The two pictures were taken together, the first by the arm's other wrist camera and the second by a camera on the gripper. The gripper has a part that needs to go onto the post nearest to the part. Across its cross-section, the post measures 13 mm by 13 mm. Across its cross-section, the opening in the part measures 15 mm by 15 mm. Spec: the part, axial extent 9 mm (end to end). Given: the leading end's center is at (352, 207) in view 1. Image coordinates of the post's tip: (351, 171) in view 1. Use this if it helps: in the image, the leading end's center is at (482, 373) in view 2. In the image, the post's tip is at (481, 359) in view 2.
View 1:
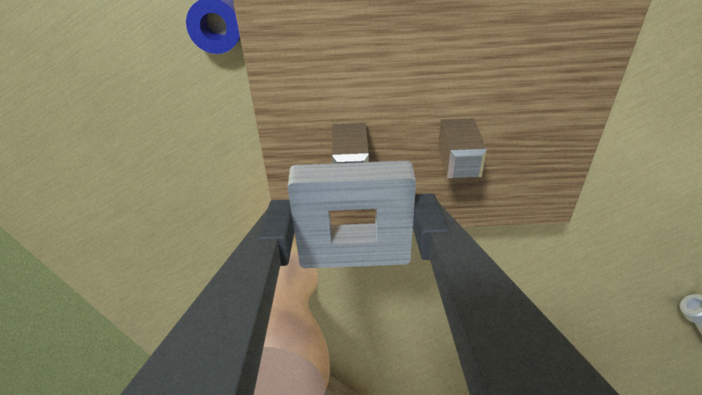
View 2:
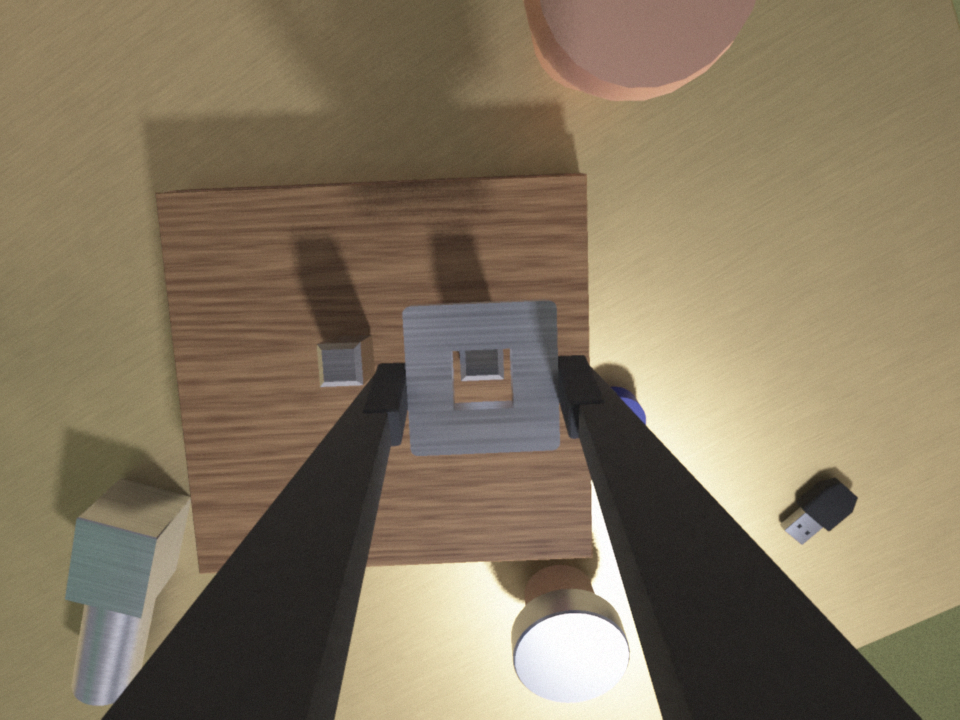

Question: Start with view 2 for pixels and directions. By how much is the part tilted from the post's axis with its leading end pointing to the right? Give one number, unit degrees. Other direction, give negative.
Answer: -0.1

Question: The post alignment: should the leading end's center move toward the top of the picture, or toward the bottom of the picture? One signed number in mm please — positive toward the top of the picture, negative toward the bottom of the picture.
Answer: 0.8

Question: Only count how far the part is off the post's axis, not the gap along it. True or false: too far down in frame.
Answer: True
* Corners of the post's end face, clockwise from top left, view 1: (337, 161), (364, 160), (364, 181), (338, 182)
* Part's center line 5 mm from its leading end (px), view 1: (353, 218)
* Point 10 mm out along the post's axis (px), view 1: (351, 189)
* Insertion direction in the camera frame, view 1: [-0.02, -0.65, 0.76]
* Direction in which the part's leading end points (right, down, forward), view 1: [-0.02, -0.65, 0.76]
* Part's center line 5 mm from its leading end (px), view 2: (482, 377)
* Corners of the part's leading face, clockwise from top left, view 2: (406, 304), (551, 298), (555, 440), (414, 446)
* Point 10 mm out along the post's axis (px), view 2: (482, 364)
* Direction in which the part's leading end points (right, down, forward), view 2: [-0.01, -0.14, 0.99]
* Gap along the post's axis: 20.6 mm
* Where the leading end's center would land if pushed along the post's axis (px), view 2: (481, 362)
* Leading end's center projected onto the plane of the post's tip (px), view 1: (351, 169)

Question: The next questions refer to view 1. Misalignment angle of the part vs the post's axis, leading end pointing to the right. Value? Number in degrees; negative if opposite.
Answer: 0.1
